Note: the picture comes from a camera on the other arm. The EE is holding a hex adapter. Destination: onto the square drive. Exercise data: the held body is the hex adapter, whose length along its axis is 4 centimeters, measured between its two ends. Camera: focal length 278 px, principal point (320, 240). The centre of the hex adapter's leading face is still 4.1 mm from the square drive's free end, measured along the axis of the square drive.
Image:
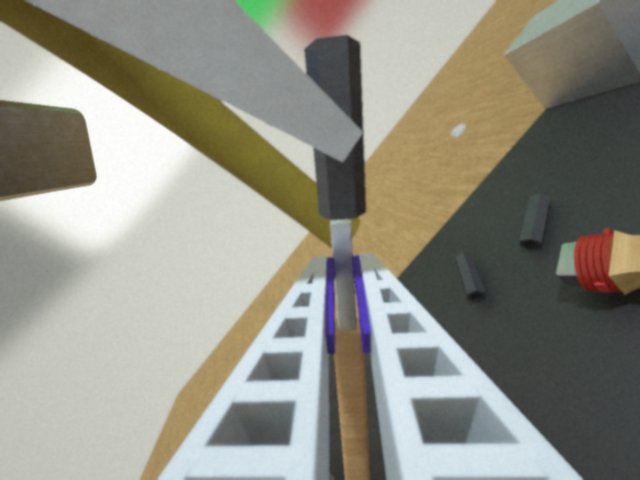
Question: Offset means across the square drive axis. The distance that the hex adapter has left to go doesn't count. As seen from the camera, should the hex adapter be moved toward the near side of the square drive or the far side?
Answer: far
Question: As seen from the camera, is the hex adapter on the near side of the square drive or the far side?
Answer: near
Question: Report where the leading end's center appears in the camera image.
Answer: (342, 214)
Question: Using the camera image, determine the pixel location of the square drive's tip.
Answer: (340, 221)
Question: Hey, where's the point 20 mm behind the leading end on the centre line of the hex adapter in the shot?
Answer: (337, 138)
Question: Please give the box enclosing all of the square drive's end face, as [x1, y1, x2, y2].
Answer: [330, 217, 351, 224]
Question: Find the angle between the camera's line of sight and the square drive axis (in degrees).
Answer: 75
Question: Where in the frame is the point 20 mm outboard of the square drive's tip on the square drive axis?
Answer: (336, 154)
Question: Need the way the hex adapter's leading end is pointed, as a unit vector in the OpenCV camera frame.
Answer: [0.09, 0.94, 0.32]
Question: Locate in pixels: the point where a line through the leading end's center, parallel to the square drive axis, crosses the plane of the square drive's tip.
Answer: (343, 228)
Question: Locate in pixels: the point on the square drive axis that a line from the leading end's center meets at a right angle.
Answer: (339, 208)
